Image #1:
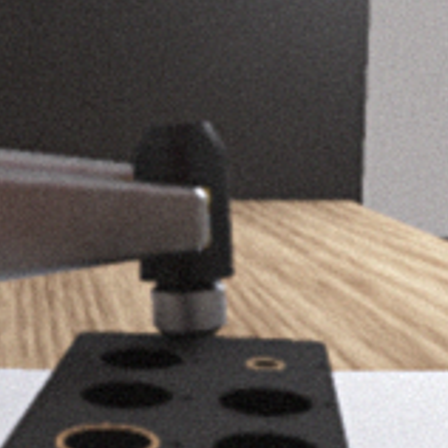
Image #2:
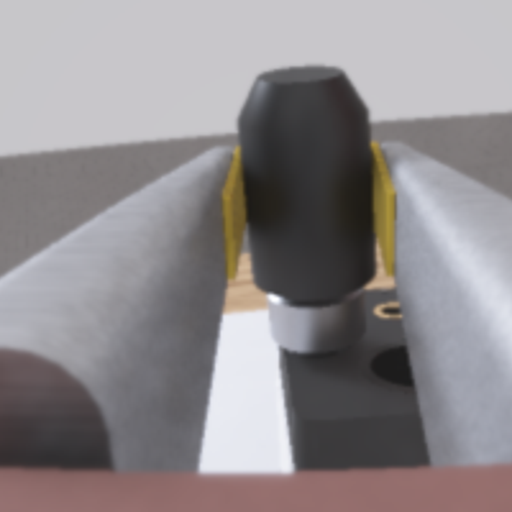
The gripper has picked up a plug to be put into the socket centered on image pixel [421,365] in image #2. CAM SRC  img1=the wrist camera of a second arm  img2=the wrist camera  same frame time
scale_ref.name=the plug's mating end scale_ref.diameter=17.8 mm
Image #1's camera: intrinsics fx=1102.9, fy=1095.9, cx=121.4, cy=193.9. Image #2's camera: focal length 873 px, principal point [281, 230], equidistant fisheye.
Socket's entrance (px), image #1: [141, 358]
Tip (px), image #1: [190, 334]
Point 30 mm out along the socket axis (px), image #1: [143, 226]
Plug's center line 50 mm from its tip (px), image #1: [177, 125]
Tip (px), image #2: [319, 341]
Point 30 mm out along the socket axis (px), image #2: [423, 202]
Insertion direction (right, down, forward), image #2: [0.04, 0.96, 0.27]
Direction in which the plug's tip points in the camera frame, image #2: [0.08, 0.93, 0.35]
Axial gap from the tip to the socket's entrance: 2 mm
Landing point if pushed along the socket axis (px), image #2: [319, 350]
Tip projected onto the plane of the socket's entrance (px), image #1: [190, 341]

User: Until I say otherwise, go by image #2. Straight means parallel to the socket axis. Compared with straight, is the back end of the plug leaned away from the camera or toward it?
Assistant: Toward the camera

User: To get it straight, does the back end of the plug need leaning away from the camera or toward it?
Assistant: Away from the camera

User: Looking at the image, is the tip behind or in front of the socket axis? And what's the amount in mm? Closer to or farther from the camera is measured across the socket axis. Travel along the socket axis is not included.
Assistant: Behind, 7 mm

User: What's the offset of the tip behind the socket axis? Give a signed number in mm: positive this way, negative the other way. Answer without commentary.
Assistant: +7

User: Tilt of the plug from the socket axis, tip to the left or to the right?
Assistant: Right

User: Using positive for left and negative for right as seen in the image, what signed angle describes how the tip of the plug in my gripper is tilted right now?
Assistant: -2°

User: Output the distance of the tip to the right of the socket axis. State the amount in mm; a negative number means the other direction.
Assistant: -19

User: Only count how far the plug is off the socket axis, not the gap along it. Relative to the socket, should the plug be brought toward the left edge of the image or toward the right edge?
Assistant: It should be brought toward the right edge.

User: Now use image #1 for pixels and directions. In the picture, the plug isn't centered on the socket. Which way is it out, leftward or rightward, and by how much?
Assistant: Rightward, 11 mm

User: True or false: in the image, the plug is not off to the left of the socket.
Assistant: True
